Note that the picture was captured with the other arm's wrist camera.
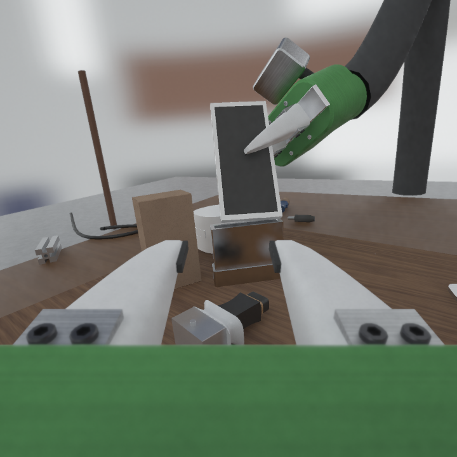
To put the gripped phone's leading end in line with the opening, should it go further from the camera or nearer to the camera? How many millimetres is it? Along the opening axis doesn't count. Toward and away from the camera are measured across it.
Can't tell exactly from this view: probably between 6.0 mm nearer and 8.0 mm further. A closer look or another angle would help.

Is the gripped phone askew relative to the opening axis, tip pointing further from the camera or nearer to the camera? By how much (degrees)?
Nearer, 33°

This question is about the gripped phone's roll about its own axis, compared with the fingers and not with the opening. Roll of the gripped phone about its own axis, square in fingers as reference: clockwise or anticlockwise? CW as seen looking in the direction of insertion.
Clockwise

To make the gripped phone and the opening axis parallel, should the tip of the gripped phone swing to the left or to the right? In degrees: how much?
Left, 3°

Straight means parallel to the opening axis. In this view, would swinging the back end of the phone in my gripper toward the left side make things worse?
Yes

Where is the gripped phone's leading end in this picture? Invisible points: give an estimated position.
(251,219)

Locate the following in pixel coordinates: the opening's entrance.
(246,223)

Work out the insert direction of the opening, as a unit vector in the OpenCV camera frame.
[0.08, 0.94, 0.32]

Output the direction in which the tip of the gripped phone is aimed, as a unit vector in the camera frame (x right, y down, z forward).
[0.10, 0.97, -0.24]

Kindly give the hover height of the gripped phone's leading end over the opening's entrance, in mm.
2.9 mm

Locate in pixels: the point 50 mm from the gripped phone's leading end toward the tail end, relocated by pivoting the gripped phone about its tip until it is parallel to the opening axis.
(248,166)

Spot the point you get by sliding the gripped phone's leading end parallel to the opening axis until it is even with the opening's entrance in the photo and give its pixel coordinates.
(251,222)
